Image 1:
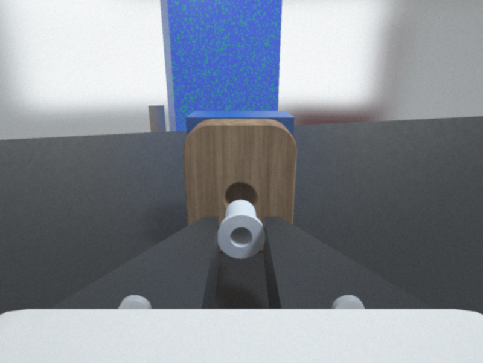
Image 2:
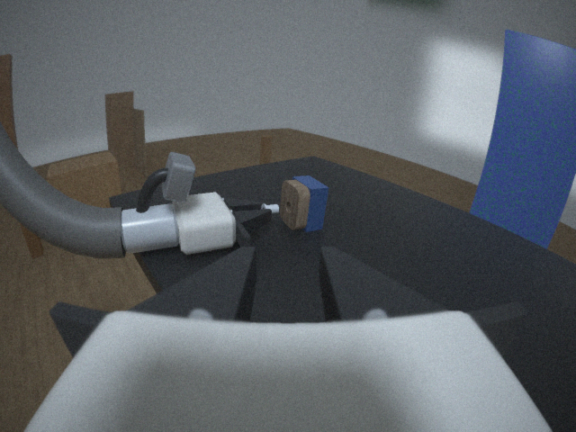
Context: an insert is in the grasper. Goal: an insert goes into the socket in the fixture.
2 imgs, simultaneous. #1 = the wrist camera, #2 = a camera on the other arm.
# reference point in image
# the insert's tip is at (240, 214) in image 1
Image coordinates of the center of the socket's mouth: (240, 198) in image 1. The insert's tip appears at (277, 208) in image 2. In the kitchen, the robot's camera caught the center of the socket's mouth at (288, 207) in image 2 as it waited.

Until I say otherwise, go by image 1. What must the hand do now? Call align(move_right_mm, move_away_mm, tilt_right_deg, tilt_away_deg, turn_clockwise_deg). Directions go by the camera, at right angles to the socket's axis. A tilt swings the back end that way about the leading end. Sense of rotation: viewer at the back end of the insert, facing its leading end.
align(-0.1, 0.3, -1, 2, 0)
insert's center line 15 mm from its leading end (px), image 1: (241, 232)
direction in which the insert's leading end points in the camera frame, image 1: [-0.02, -0.30, 0.95]
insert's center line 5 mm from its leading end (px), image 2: (273, 209)
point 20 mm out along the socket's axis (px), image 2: (274, 209)
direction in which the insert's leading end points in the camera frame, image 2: [0.87, -0.12, 0.47]
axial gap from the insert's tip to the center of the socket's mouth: 16 mm
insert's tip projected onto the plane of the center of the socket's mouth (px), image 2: (288, 207)
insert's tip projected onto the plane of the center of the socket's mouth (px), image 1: (240, 197)
